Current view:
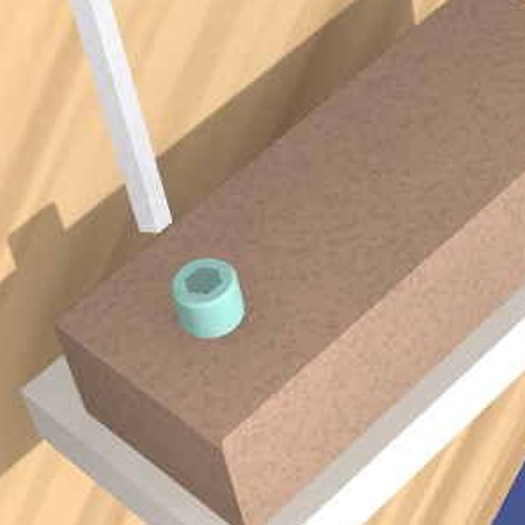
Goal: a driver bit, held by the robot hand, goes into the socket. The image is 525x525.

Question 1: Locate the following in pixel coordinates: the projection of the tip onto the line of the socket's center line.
[160, 124]
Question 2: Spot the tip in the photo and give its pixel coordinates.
[154, 221]
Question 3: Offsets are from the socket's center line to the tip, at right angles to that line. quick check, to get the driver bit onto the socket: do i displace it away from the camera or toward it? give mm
away from the camera, 12.3 mm
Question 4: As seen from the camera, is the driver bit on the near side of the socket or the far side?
near
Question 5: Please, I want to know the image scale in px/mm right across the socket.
9.8
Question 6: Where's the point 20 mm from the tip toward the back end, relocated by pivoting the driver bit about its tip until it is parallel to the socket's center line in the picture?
[103, 47]
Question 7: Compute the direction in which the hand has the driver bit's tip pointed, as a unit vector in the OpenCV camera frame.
[0.21, 0.65, 0.73]
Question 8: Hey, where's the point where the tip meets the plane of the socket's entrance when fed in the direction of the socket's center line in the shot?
[199, 376]
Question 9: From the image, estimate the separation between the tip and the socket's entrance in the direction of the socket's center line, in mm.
22.0 mm
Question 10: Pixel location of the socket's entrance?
[202, 280]
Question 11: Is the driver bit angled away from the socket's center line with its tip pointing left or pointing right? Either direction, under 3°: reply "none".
none
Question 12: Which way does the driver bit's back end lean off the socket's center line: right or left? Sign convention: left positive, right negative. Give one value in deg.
0
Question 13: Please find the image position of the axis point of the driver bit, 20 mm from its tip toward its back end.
[103, 47]
